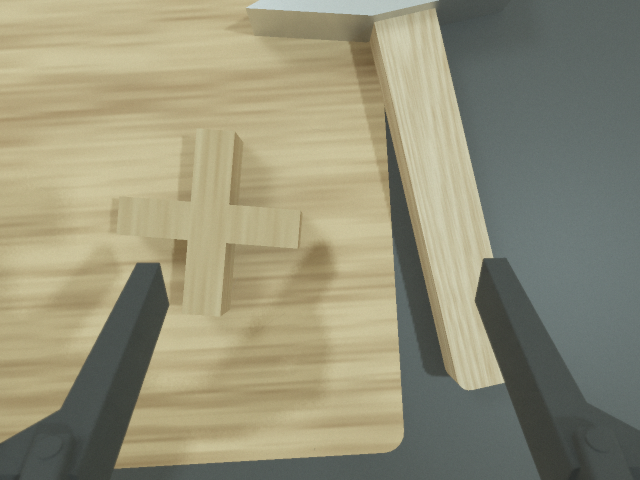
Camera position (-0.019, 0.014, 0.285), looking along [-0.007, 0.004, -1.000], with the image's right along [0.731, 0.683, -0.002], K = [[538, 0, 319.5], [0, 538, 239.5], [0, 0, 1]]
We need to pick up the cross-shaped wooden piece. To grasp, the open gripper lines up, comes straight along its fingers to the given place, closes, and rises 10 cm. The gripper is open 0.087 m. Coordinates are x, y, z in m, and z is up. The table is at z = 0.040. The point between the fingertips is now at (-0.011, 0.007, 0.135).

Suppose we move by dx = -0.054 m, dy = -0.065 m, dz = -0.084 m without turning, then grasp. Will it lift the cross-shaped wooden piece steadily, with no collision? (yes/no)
no

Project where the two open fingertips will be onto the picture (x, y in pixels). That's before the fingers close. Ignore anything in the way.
(28, 295) and (228, 293)

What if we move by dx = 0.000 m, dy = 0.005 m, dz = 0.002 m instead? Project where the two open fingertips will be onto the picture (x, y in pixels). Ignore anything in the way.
(174, 272) and (492, 268)

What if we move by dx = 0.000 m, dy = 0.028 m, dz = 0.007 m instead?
(230, 208) and (560, 203)
